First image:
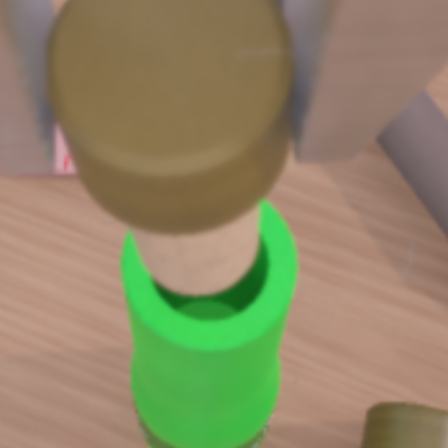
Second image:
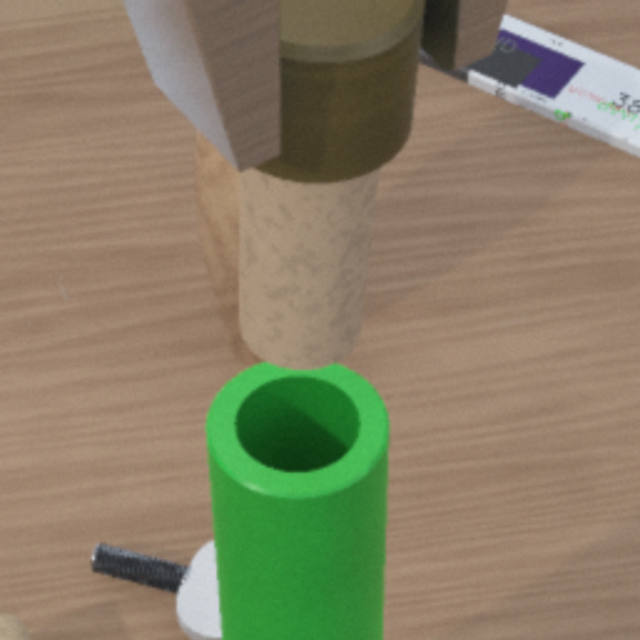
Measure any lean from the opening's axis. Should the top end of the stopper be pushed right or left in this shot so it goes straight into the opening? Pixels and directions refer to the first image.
Right.

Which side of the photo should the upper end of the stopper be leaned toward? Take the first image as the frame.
The right.

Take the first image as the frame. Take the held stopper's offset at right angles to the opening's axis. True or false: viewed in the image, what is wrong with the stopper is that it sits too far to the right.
False

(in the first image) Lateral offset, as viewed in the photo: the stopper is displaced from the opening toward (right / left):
Left

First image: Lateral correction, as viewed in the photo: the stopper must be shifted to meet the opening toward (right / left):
Right

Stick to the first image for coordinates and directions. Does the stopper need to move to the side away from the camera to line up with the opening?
Yes

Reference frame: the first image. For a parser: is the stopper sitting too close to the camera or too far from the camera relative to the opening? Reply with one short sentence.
It is too close to the camera.

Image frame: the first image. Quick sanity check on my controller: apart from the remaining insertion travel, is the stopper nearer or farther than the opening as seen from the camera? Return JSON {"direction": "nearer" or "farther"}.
{"direction": "nearer"}
